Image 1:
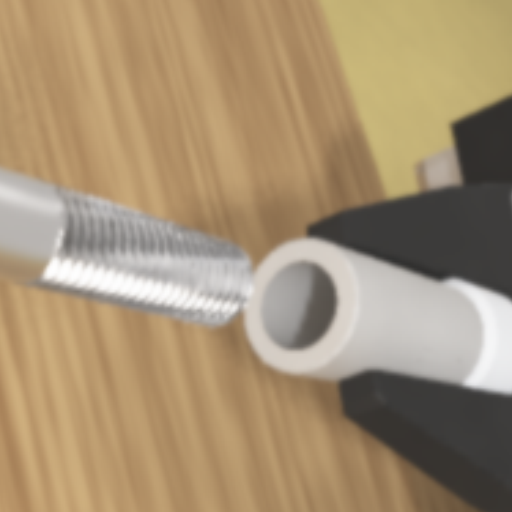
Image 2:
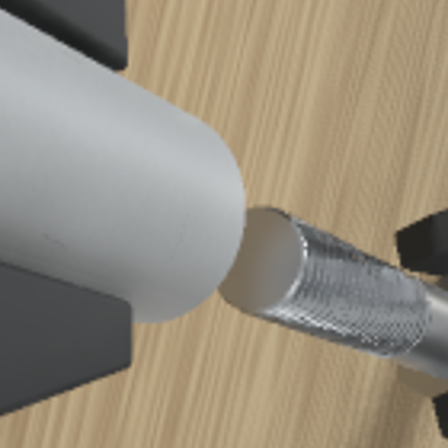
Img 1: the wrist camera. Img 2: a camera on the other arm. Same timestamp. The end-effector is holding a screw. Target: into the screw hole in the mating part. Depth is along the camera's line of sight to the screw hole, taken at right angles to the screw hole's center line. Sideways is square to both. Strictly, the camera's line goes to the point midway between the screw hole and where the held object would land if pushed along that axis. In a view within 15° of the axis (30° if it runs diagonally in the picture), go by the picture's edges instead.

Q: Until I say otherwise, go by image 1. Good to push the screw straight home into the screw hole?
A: Yes. It's lined up and straight, so guide it straight in.
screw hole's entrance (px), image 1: [298, 305]
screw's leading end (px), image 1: [219, 284]
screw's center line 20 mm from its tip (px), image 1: [129, 259]
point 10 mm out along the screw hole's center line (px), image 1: [263, 296]
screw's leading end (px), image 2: [256, 259]
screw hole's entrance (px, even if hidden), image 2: [153, 218]
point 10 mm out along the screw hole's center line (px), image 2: [204, 238]
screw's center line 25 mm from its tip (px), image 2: [346, 296]
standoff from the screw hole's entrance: 21.6 mm
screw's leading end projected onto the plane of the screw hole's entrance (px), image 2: [154, 218]
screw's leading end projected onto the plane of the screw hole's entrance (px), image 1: [298, 305]
